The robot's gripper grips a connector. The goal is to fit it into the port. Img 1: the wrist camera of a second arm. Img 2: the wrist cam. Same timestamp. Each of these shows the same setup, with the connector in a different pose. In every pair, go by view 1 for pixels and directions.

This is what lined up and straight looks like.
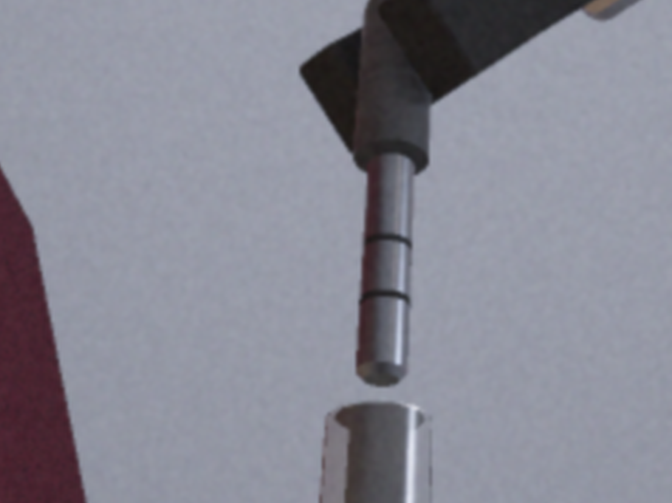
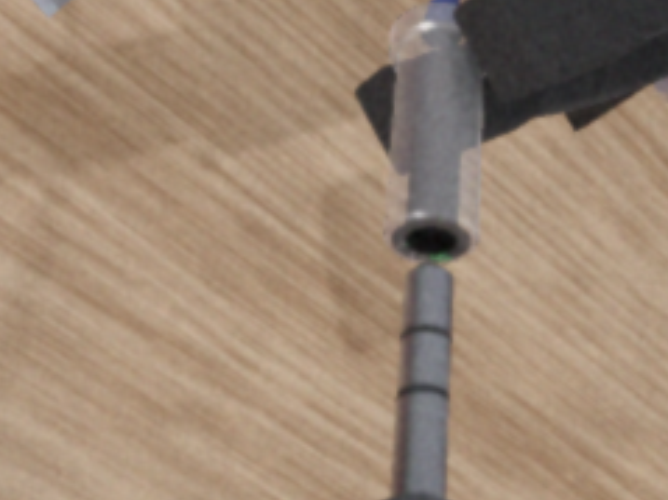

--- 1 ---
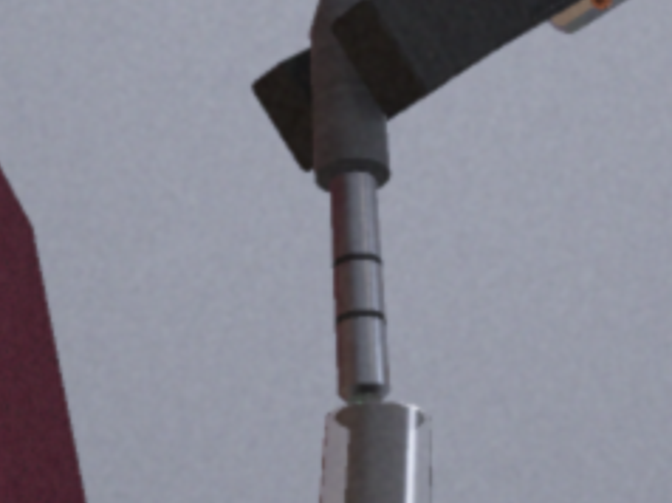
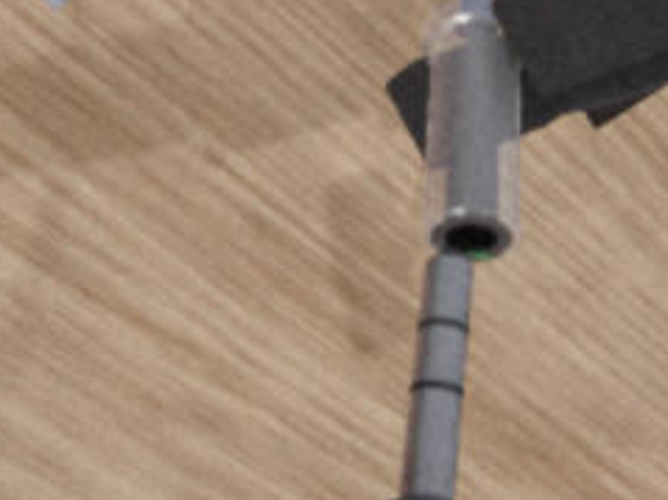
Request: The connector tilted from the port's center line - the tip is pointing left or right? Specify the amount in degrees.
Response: Right, 6°

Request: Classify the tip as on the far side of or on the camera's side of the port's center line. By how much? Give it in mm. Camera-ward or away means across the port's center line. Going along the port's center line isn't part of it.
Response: Far side, 2.0 mm
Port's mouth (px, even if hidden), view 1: (379, 419)
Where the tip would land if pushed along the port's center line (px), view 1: (363, 424)
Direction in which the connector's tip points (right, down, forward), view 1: [0.10, 0.76, -0.64]
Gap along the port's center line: 2.8 mm

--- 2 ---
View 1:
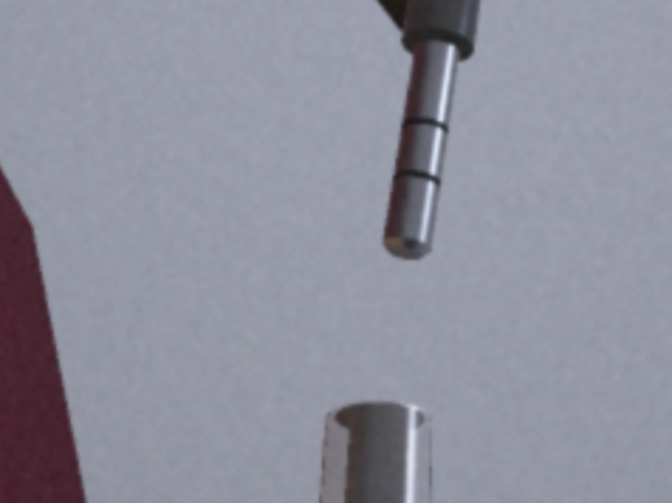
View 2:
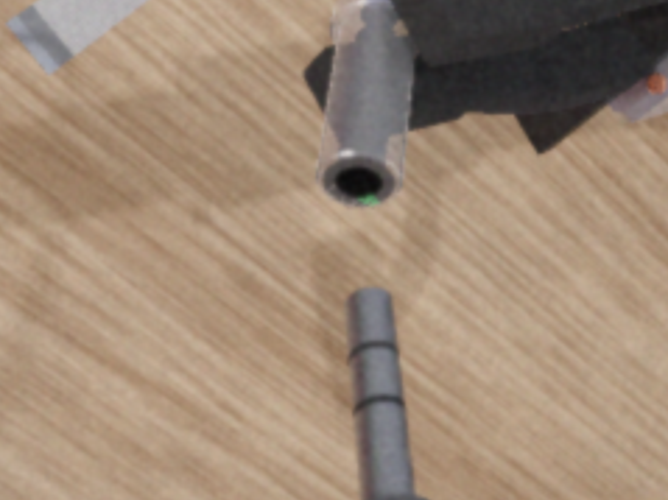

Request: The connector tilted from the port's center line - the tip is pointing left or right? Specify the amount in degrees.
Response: Left, 7°

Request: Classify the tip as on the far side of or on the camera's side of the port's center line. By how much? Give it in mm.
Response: Camera's side, 2.2 mm
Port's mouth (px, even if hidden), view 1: (379, 419)
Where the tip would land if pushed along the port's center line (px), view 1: (400, 412)
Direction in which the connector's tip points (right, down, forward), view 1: [-0.13, 0.83, -0.55]
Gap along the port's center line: 19.8 mm

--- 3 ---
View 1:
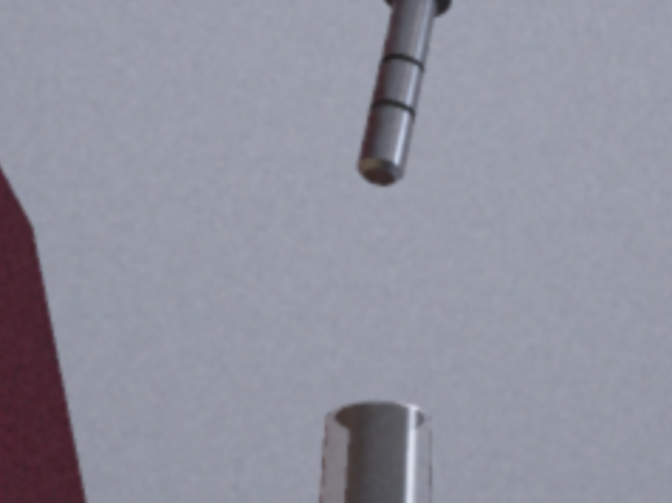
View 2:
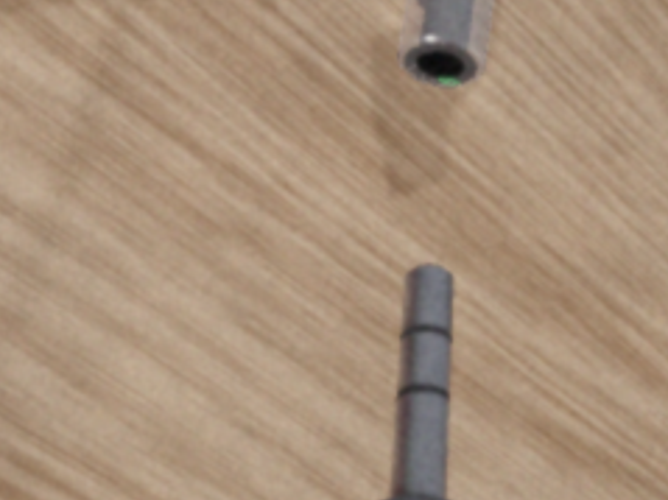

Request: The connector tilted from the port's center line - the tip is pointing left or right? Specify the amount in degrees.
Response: Left, 8°

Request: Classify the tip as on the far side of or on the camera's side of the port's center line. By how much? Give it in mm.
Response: Camera's side, 3.9 mm
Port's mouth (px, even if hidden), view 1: (379, 419)
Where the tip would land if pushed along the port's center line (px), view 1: (367, 406)
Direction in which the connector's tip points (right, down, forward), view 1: [-0.15, 0.75, -0.64]
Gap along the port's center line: 29.6 mm
